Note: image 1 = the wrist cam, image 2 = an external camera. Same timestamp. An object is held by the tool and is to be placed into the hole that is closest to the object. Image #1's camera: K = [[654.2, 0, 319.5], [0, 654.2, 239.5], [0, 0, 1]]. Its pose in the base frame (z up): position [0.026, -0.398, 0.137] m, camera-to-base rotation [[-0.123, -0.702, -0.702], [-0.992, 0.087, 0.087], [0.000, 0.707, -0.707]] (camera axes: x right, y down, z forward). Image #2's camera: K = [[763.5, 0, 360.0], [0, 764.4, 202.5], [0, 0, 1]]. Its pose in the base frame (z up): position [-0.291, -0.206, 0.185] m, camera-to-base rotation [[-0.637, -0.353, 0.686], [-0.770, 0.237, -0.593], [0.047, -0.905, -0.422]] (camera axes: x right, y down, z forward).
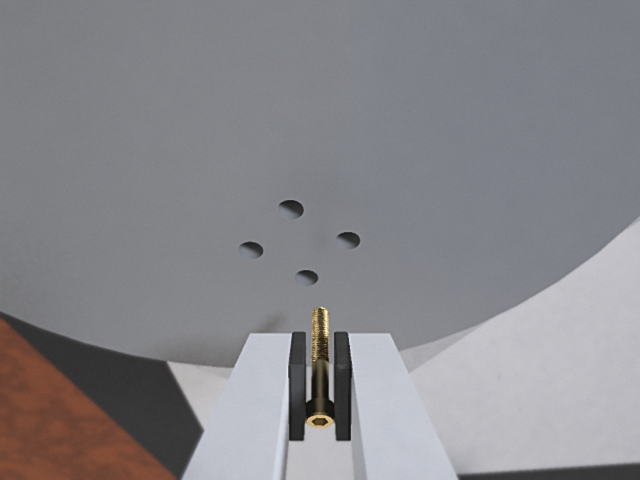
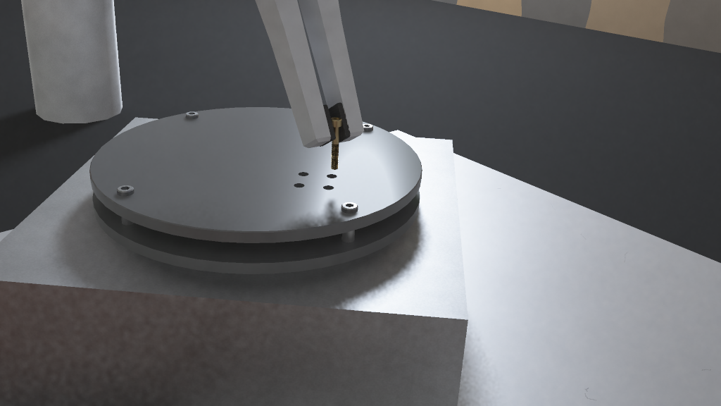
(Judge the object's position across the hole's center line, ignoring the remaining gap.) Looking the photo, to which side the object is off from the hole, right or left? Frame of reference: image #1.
Right

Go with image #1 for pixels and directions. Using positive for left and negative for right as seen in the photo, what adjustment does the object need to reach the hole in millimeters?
+2.6 mm

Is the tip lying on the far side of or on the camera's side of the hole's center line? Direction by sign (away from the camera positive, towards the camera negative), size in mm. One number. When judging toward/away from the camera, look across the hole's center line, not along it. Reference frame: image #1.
-0.1
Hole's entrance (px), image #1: [306, 278]
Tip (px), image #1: [320, 311]
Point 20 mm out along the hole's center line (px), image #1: [304, 369]
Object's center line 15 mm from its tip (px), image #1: [320, 385]
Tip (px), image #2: [334, 168]
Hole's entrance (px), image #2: [328, 187]
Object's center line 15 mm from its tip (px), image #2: [335, 134]
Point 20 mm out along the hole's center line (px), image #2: [330, 142]
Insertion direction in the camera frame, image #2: [-0.05, 0.91, 0.42]
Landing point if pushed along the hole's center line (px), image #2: [333, 186]
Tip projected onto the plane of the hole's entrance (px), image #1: [320, 277]
